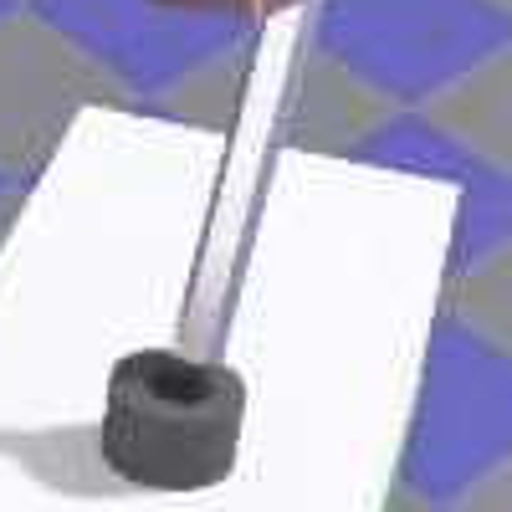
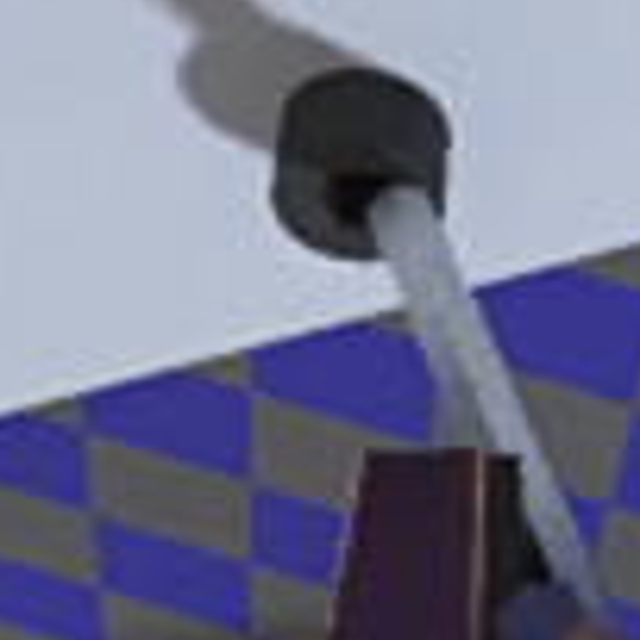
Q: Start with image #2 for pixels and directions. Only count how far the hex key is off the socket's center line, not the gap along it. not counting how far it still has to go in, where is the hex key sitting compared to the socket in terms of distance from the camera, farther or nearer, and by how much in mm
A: nearer, 0.7 mm
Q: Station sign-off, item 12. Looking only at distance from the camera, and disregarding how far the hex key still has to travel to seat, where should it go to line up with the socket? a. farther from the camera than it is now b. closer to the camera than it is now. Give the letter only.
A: a
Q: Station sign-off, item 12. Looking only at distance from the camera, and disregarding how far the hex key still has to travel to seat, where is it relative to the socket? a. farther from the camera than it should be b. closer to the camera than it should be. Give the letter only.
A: b
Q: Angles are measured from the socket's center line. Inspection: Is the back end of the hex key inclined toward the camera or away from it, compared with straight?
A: The back end is inclined 7° toward the camera.
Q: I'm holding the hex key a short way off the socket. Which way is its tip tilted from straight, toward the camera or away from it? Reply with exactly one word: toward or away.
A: away
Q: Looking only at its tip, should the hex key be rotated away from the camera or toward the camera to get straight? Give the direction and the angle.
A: Toward the camera, 7°
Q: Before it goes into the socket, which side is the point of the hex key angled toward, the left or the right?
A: It's angled toward the left.
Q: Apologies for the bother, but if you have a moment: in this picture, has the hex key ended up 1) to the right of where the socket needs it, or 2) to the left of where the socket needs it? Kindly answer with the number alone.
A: 1
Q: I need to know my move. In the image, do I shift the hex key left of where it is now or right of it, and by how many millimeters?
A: Left of it, 2.4 mm
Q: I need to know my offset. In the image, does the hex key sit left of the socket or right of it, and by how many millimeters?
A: Right of it, 2.4 mm
